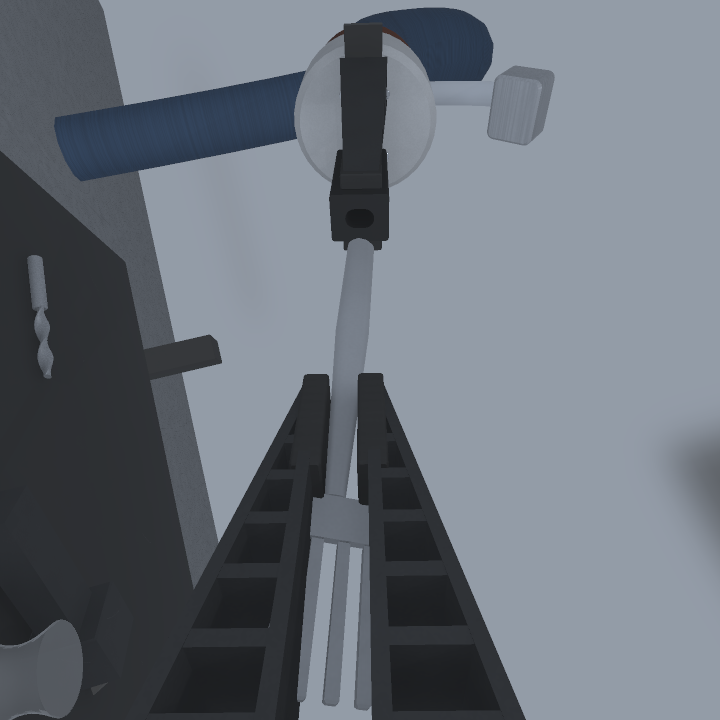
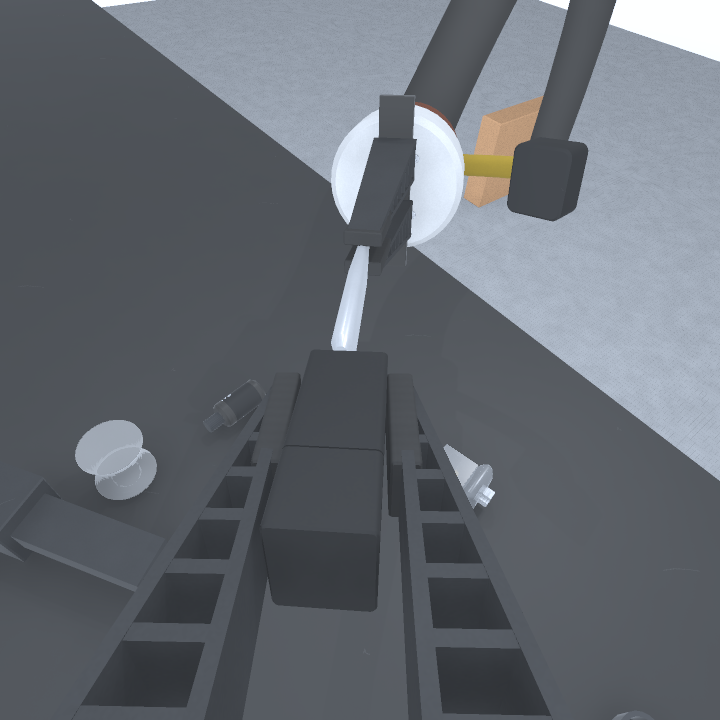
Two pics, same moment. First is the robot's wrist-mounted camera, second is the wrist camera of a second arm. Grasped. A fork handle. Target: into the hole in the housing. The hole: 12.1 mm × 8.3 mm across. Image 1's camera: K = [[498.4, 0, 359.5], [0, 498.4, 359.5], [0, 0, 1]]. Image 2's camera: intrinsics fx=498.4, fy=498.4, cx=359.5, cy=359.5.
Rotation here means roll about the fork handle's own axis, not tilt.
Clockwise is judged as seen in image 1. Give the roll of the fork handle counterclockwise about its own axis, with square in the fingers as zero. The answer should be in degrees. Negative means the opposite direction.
-14
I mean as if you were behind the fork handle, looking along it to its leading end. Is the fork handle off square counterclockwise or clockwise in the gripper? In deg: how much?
clockwise, 14°
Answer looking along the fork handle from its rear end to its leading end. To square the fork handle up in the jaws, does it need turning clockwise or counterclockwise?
counterclockwise
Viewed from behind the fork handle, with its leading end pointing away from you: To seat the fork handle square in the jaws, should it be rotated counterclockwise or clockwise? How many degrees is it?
counterclockwise, 14°
